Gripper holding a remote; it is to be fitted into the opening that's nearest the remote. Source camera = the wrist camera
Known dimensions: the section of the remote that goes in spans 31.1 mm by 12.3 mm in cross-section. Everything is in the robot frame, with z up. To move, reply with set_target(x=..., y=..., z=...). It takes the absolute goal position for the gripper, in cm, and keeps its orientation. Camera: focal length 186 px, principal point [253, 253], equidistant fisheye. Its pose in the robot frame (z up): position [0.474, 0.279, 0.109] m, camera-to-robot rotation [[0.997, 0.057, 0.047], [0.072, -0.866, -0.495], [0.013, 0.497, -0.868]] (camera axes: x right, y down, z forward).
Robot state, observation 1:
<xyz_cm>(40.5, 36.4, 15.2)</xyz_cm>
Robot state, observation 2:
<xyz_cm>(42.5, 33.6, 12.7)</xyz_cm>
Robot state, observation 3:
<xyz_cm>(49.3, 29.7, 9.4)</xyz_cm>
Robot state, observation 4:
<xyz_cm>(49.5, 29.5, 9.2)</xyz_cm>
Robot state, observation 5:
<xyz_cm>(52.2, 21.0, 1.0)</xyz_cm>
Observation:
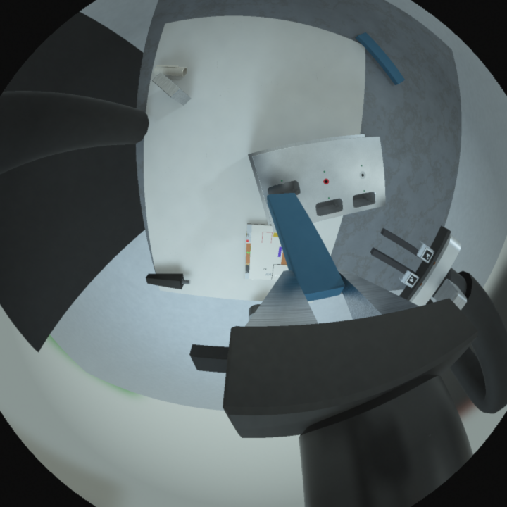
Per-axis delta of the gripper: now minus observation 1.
(11.7, -15.4, -14.2)
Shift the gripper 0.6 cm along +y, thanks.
set_target(x=52.2, y=21.6, z=1.0)
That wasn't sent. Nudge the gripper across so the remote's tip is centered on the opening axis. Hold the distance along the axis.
set_target(x=52.6, y=21.7, z=1.0)
